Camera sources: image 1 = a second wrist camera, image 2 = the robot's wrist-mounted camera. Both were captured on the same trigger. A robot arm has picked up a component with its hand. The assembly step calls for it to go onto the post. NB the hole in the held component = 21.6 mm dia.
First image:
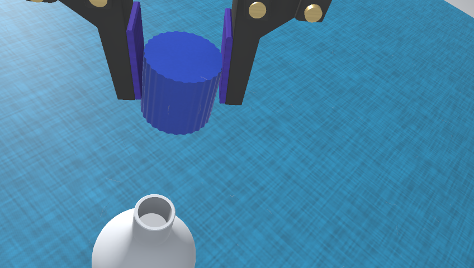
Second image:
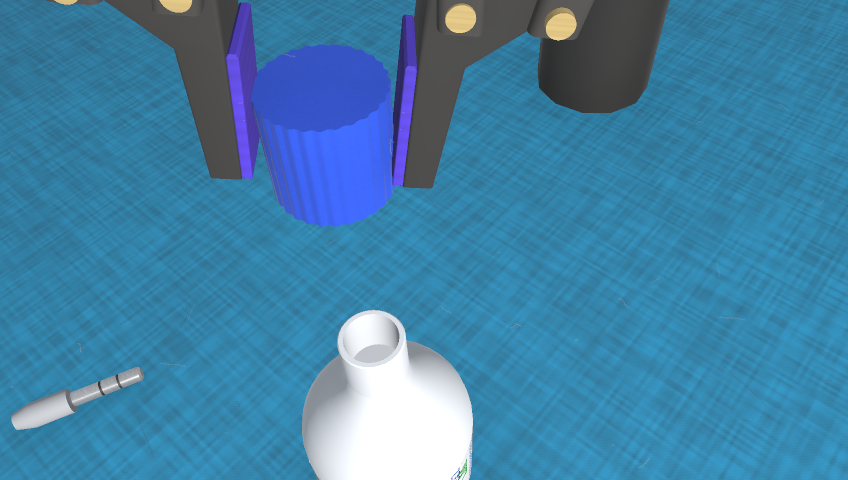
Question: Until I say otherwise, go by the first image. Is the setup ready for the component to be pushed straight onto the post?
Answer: Not yet. Swing the component's tail end 2° right, pivoting on its lower end. Move the component 0.5 cm toward the camera. Then push it straight on.
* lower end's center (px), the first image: [176, 108]
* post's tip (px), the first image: [155, 211]
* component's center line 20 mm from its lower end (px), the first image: [183, 66]
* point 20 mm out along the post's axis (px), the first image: [159, 190]
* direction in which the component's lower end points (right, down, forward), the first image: [-0.23, 0.63, 0.74]
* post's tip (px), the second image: [371, 337]
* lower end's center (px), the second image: [335, 180]
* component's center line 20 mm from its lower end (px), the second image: [323, 104]
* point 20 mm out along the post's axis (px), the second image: [363, 299]
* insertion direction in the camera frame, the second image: [0.05, 0.63, 0.77]
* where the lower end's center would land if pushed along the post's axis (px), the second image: [371, 352]
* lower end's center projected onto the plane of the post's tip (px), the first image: [156, 203]
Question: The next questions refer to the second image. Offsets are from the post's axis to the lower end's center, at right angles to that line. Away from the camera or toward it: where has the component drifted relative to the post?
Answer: Toward it
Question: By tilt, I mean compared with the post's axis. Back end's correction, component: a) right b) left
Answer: b
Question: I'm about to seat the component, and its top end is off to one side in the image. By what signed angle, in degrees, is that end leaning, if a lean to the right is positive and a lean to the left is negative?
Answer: 2°
